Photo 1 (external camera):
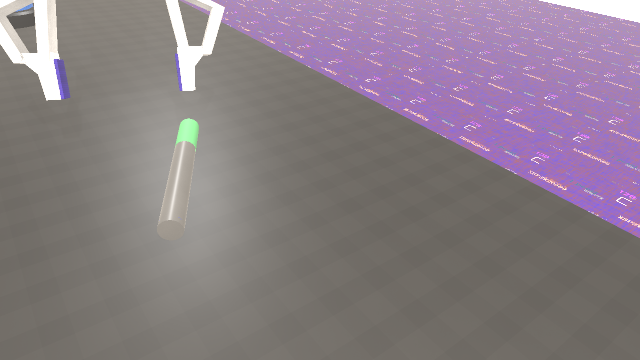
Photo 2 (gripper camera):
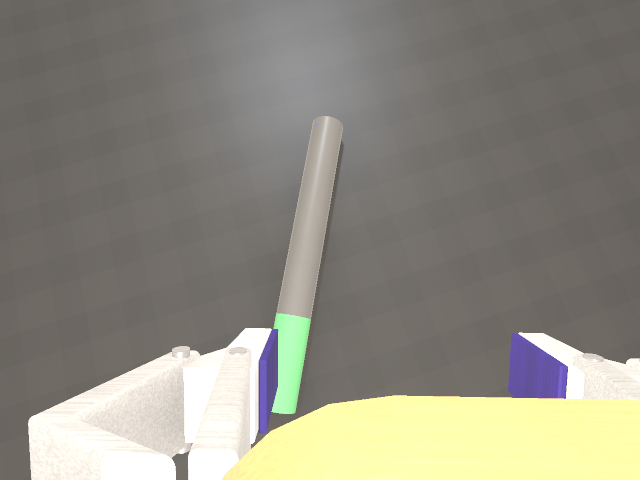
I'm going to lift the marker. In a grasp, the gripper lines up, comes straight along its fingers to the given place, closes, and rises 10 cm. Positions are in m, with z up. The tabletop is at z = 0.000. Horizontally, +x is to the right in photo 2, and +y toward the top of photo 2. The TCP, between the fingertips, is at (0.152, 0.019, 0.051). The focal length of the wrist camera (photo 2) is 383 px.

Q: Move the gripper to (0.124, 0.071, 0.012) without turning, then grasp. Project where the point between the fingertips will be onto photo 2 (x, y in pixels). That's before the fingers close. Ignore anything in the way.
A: (313, 240)

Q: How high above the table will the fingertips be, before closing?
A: 0.012 m

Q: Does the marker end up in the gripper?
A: Yes.

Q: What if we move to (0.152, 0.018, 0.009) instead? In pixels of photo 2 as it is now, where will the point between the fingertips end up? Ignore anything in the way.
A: (376, 357)

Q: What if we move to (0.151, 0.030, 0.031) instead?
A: (378, 327)
